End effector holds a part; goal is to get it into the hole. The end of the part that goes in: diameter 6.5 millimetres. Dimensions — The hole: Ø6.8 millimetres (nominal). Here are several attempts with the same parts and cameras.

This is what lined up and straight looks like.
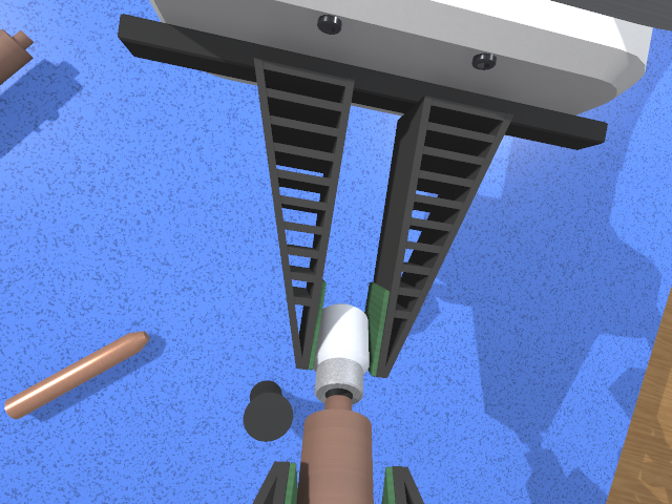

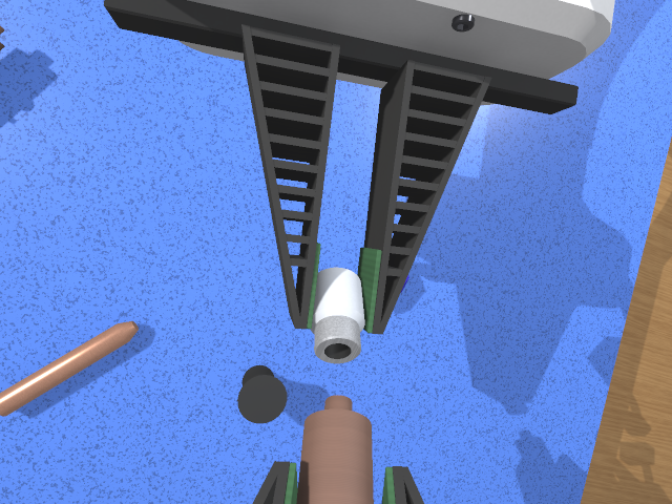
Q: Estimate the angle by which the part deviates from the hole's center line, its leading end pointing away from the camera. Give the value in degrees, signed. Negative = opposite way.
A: 0
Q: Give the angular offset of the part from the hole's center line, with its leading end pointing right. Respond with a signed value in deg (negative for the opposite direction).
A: 4
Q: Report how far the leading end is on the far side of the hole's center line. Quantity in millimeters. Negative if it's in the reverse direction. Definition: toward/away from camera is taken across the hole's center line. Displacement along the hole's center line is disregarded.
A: 4.8

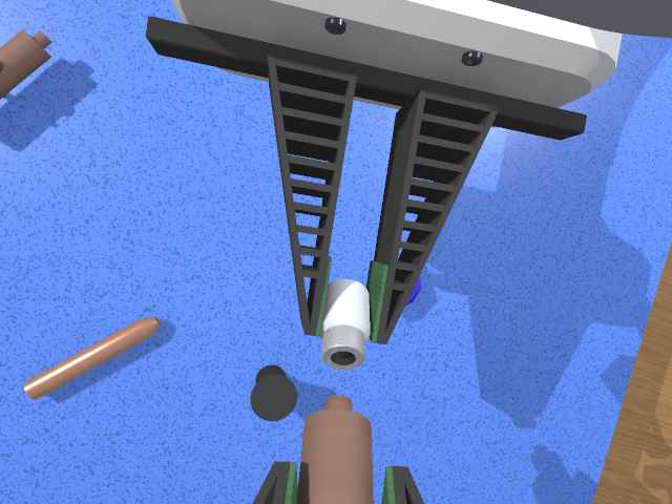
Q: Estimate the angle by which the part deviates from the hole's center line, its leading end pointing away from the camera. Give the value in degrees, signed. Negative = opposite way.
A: 0
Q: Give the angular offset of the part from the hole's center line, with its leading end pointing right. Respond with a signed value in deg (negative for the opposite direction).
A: 0
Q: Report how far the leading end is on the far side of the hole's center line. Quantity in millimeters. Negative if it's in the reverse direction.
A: -3.0

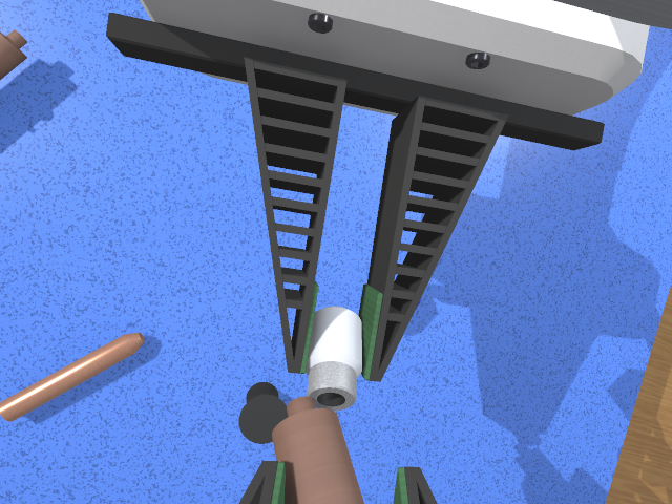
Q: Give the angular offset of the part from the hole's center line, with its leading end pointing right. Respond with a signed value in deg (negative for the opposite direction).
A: -19
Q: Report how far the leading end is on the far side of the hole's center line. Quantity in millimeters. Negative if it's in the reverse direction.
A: 0.9

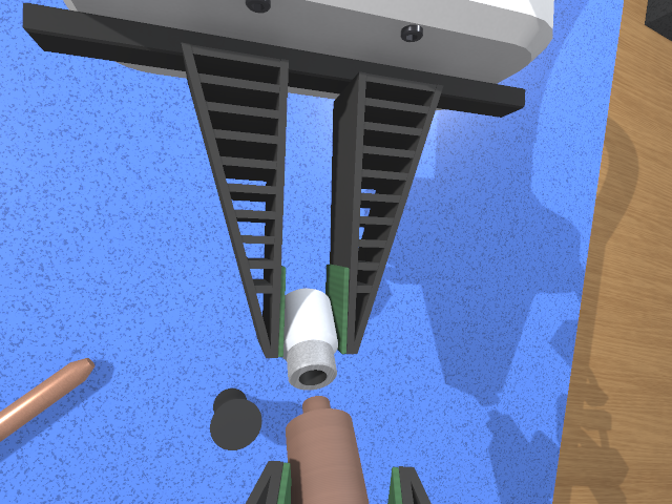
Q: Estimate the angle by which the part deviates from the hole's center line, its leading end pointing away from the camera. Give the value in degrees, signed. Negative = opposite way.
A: 0
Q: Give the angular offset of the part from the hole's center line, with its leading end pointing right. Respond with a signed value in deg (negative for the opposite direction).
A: -1
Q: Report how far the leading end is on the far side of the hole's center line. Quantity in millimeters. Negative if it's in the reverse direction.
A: 3.9

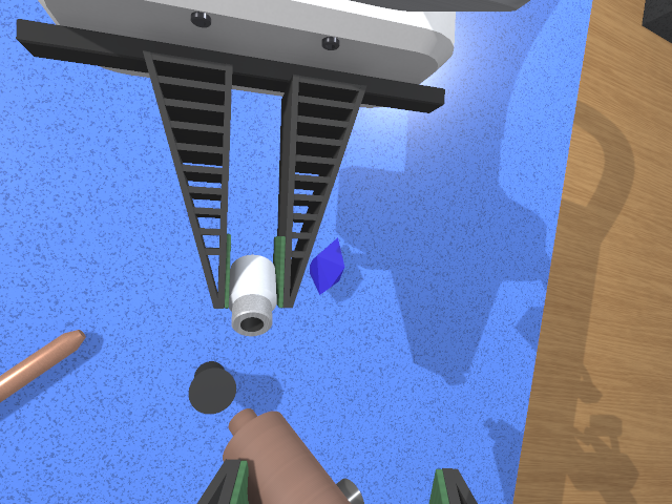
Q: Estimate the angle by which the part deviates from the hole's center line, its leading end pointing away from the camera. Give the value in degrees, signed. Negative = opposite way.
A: 6
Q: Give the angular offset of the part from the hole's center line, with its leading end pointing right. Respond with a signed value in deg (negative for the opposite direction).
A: -32
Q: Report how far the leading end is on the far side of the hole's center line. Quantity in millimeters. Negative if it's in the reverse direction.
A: -3.7

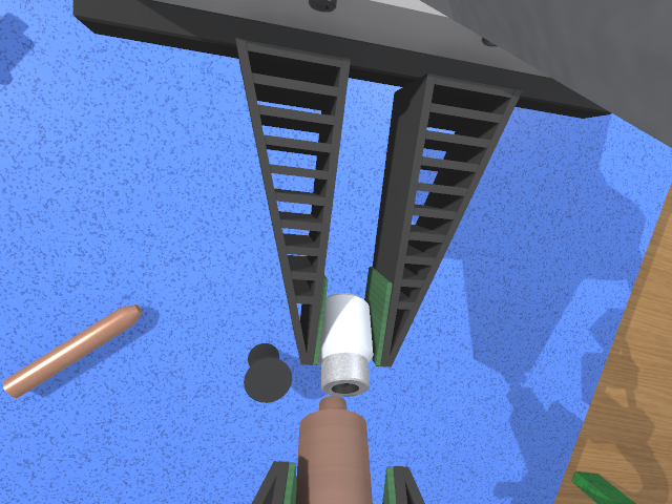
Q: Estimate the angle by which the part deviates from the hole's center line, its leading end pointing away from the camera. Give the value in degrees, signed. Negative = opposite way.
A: 10
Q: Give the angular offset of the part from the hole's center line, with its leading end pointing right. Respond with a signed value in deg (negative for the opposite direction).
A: 0
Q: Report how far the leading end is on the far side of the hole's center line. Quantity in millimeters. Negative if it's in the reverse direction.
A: 0.2

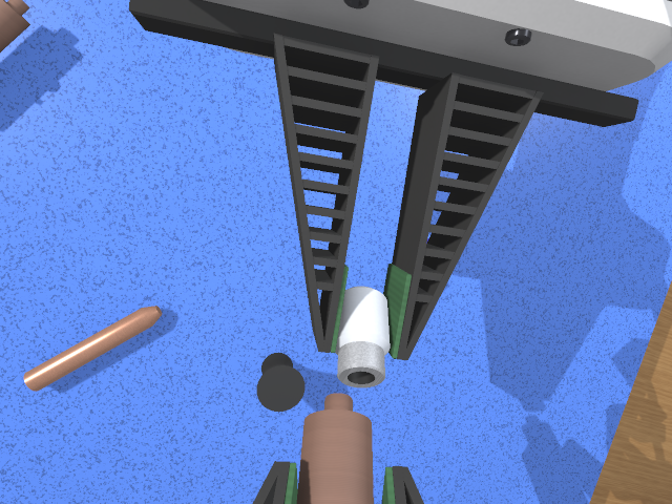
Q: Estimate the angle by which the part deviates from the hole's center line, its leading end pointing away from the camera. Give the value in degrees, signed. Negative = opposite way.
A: 0
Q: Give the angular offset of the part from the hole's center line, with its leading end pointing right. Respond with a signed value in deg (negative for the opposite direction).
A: 0
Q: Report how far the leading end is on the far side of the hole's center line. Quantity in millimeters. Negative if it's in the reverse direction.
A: -0.2
